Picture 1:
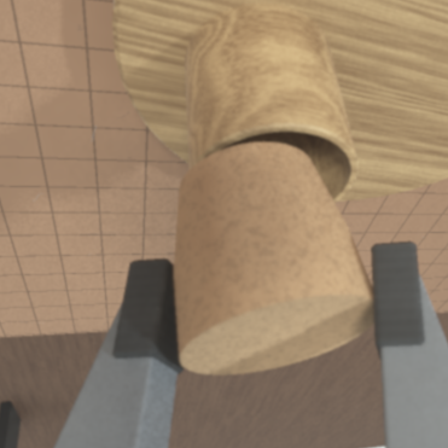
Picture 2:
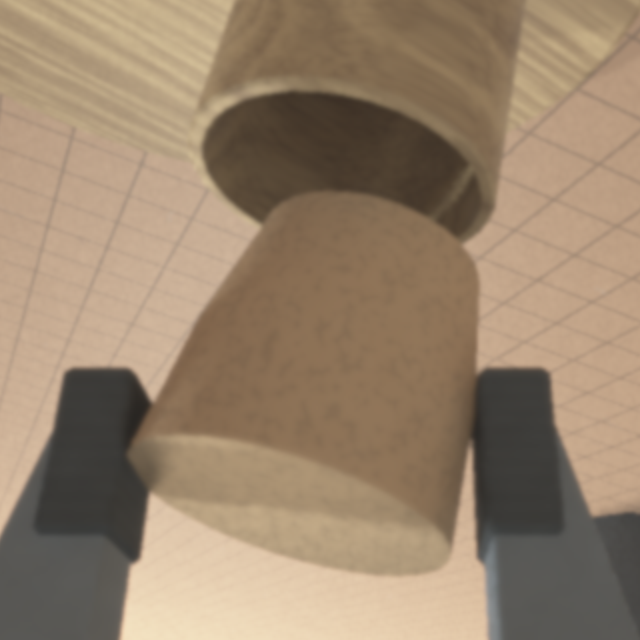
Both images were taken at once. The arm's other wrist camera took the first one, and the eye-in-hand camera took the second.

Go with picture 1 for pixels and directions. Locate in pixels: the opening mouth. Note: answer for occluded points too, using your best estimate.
(276,181)

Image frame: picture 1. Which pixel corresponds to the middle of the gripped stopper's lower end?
(248,184)

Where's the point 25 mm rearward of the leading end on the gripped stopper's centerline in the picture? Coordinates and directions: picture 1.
(281,327)

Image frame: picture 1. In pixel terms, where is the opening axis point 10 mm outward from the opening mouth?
(283,229)

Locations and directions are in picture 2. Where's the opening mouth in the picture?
(340,183)

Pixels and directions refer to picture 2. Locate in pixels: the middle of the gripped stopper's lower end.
(370,262)

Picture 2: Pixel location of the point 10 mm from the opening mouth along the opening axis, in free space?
(318,273)

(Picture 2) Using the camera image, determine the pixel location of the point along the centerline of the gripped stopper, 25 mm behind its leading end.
(293,495)

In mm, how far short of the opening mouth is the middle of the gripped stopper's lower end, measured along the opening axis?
4.3 mm

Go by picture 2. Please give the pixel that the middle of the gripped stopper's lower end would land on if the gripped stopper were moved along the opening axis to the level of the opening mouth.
(378,227)

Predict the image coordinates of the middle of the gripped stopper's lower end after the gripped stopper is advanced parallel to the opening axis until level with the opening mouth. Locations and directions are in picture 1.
(245,163)

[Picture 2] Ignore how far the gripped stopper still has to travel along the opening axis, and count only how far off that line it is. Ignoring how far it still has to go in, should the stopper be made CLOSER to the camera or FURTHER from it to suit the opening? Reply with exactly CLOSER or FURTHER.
CLOSER

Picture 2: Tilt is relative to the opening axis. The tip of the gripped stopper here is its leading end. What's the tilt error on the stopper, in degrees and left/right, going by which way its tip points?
5.4° right

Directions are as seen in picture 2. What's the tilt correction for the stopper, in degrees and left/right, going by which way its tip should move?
5.4° left

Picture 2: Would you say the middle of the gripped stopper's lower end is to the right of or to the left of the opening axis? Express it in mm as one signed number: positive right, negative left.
4.7

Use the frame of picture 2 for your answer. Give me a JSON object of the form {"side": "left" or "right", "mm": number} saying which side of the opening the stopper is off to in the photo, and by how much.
{"side": "right", "mm": 4.7}

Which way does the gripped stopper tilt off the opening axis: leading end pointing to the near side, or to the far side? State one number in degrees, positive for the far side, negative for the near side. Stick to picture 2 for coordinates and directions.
3.2

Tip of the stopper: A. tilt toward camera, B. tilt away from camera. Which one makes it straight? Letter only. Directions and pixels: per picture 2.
A
